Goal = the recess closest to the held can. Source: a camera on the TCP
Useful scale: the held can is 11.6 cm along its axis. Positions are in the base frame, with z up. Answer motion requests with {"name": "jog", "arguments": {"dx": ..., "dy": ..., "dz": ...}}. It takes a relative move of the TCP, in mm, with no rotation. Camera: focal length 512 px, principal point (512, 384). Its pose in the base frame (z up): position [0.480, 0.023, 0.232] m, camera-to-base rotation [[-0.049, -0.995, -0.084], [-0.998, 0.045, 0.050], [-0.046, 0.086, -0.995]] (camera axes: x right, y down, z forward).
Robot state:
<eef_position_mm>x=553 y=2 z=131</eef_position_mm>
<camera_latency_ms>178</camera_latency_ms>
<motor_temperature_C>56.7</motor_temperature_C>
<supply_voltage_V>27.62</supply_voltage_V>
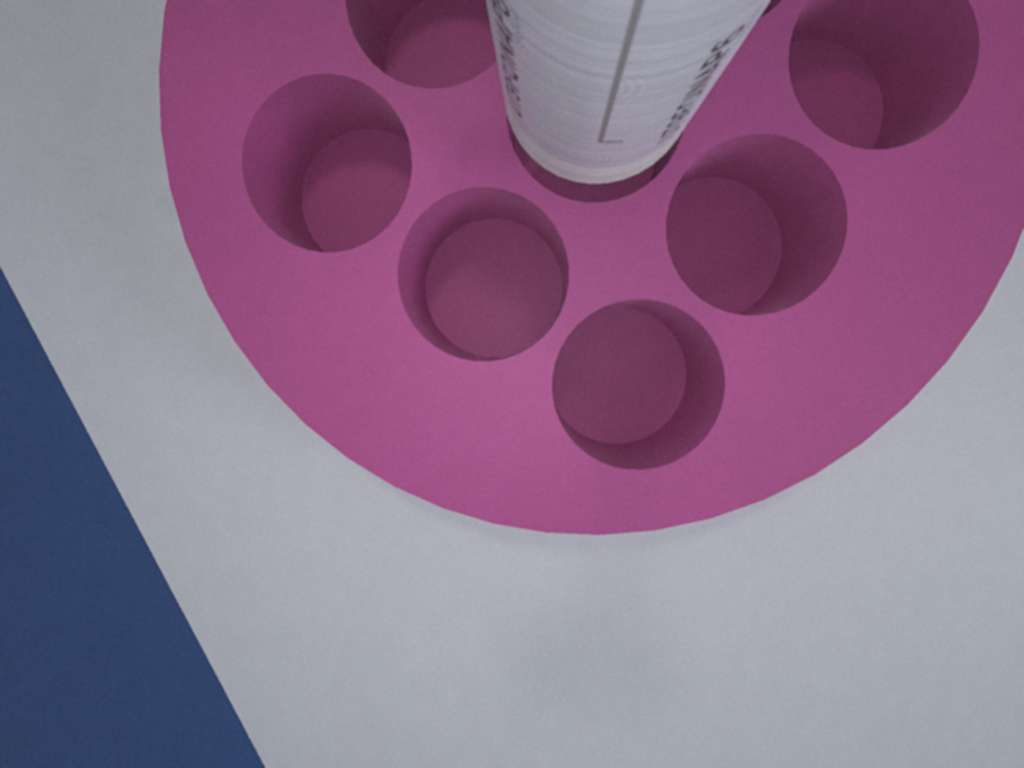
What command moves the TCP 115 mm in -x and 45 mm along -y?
{"name": "jog", "arguments": {"dx": -115, "dy": -45, "dz": 0}}

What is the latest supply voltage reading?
27.62 V

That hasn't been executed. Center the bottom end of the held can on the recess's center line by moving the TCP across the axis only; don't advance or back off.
{"name": "jog", "arguments": {"dx": -1, "dy": -1, "dz": 0}}
